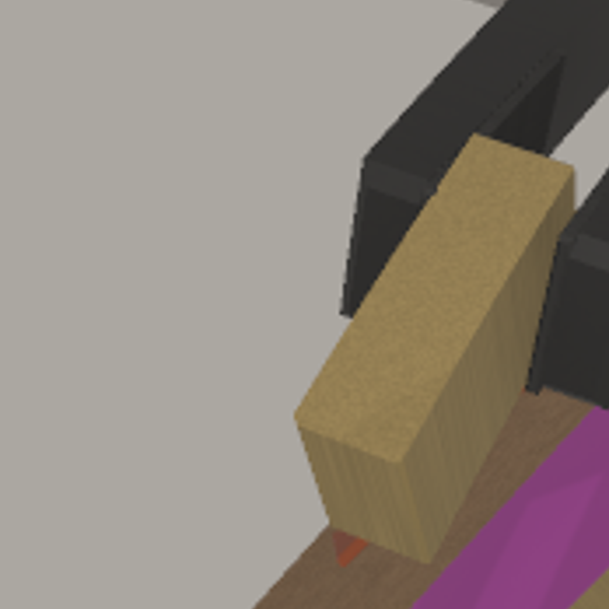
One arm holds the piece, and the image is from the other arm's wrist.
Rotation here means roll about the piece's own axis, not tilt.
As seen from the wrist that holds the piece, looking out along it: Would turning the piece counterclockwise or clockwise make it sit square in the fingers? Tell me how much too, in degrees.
Counterclockwise, 6°
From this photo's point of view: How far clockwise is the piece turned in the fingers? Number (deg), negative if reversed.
-6
